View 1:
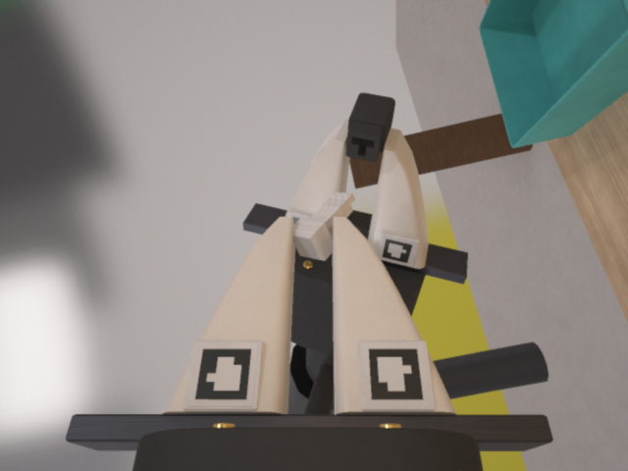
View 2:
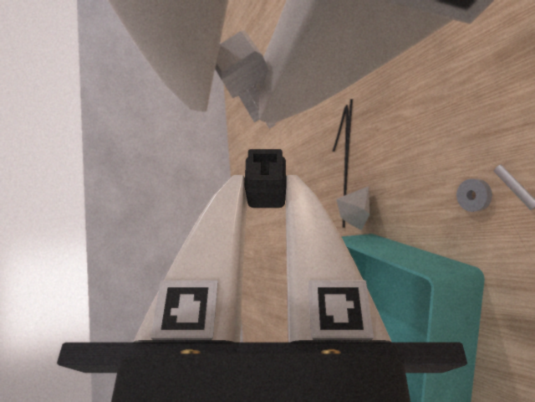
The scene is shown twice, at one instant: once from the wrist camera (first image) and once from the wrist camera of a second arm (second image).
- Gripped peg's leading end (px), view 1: (347, 201)
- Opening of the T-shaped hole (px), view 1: (362, 147)
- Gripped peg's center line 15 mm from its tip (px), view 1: (323, 227)
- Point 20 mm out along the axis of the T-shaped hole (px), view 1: (349, 184)
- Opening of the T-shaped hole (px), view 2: (265, 164)
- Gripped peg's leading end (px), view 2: (267, 119)
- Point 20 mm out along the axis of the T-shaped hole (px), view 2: (263, 132)
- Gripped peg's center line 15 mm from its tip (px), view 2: (248, 82)
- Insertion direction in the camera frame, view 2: [0.00, 0.37, 0.93]
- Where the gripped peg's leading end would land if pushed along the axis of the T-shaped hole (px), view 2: (269, 164)
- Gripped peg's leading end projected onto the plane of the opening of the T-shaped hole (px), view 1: (365, 148)
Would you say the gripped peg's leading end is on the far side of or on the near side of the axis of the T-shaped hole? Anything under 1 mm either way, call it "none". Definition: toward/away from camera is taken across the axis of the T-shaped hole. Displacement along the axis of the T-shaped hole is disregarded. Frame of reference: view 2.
none
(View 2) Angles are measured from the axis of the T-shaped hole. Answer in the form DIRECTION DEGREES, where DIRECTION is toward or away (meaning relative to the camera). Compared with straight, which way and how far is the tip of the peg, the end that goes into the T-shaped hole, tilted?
toward 5
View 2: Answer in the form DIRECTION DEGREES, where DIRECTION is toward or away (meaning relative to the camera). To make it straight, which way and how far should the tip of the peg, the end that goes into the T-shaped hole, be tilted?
away 5
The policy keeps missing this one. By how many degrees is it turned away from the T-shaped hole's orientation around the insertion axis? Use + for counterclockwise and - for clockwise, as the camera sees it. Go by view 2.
26°
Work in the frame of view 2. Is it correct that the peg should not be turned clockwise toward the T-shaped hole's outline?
No
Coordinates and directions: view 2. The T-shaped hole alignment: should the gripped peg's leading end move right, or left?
Left
